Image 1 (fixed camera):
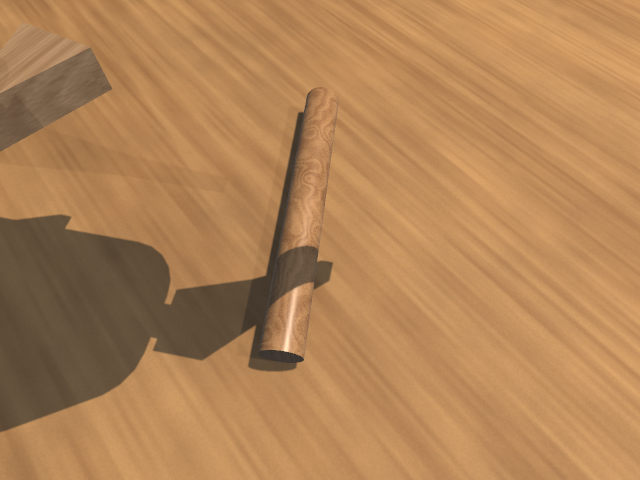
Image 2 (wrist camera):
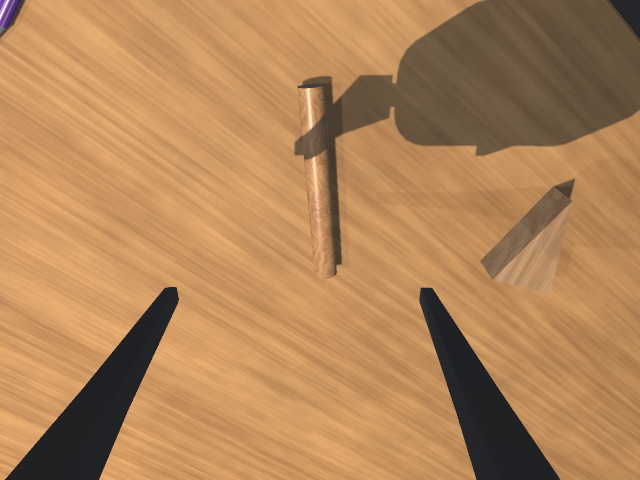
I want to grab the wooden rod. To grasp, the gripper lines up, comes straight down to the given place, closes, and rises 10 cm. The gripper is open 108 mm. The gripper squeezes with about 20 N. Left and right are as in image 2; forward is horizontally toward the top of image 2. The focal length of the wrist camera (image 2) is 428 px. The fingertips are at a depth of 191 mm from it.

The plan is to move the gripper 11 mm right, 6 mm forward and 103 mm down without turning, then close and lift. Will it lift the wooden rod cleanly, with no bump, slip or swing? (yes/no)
no

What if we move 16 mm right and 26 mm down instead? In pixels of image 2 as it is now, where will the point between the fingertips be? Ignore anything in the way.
[332, 263]

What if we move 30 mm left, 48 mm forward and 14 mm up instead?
[211, 207]

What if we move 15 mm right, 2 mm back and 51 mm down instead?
[330, 243]

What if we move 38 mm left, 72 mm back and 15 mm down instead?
[234, 385]
